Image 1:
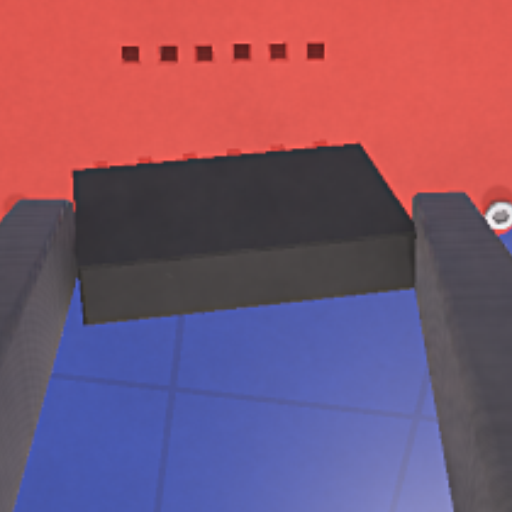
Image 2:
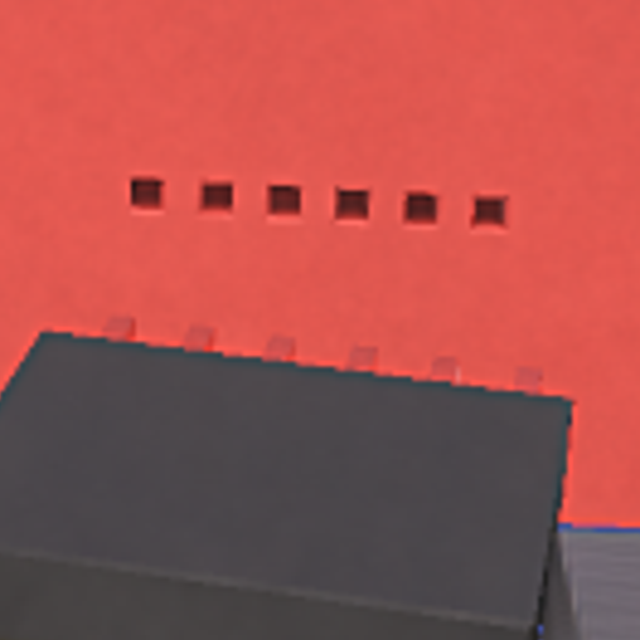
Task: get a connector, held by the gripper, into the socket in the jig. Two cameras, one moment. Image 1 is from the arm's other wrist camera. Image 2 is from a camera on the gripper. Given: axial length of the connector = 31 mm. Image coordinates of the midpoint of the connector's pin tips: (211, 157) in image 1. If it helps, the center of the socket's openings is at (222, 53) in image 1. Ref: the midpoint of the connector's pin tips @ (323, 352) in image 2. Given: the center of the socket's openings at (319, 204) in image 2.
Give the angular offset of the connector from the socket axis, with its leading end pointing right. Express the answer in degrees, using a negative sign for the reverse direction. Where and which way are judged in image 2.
11
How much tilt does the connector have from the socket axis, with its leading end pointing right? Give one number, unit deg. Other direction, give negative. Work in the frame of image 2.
11
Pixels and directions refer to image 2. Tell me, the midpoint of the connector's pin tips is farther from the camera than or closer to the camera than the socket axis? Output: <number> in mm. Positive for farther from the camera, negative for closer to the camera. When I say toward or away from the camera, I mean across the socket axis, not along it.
0
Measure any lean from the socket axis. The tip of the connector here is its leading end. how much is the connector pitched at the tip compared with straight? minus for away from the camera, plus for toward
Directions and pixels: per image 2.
+5°
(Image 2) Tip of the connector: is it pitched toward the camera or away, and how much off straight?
Toward, 5°
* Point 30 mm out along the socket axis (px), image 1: (211, 156)
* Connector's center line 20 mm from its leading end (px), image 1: (236, 229)
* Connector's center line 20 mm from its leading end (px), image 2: (258, 518)
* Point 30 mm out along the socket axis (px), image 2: (323, 351)
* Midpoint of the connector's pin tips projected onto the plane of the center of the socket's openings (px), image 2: (319, 204)
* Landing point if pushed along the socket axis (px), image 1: (222, 53)
